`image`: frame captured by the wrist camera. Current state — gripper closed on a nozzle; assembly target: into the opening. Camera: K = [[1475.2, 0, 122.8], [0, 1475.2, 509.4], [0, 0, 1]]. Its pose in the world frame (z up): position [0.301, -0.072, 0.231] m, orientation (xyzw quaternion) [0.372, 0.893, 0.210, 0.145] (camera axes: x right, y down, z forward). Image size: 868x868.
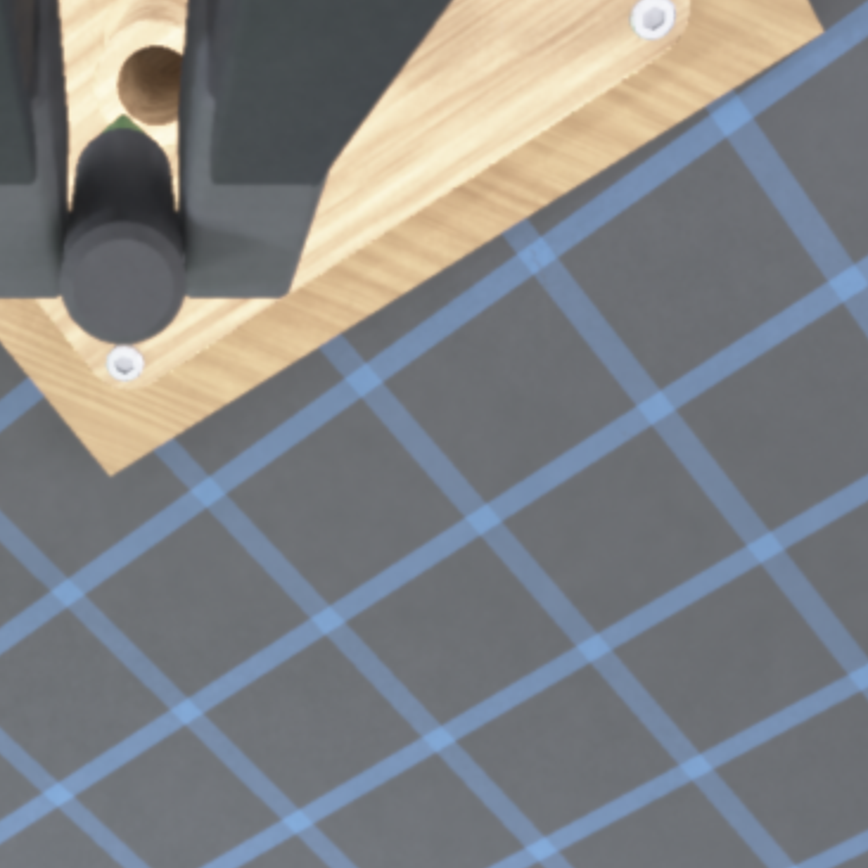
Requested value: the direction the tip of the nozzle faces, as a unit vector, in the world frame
[0.12, -0.03, -0.99]

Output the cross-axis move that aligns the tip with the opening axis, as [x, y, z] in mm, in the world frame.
[-3.0, 1.0, 0.0]

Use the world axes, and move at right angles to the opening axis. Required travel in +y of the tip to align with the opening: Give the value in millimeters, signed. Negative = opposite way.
+1

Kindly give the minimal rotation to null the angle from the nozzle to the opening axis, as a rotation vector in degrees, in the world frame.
[2, 7, 0]

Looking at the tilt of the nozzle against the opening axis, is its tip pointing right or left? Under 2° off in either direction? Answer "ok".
left

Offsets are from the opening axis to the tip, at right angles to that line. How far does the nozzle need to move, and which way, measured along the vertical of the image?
1 mm toward the top

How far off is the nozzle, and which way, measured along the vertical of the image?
1 mm toward the bottom

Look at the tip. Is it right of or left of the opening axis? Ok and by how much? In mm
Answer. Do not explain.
left, 3 mm

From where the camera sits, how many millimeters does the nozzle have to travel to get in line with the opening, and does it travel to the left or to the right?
3 mm, to the right

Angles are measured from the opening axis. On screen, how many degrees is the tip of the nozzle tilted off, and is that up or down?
4.0°, down

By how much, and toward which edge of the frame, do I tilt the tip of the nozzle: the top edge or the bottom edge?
4.0° toward the top edge

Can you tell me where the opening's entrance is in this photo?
(156, 86)

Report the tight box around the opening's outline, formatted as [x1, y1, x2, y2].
[116, 45, 196, 126]

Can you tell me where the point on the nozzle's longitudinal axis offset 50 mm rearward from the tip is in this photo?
(123, 234)

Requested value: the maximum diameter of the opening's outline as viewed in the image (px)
81 px

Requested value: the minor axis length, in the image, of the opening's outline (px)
79 px

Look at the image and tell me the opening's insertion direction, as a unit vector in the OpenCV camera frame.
[0.10, -0.48, 0.87]

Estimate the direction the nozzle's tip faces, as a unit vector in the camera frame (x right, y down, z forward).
[0.00, -0.42, 0.91]

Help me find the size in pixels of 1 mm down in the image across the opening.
8.6

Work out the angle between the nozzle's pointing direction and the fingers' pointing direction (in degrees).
35.8°

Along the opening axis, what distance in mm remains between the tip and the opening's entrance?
Hard to tell when looking along the axis: probably 0 to 16 mm. A look from the side would help.

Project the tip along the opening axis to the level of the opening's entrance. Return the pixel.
(133, 97)
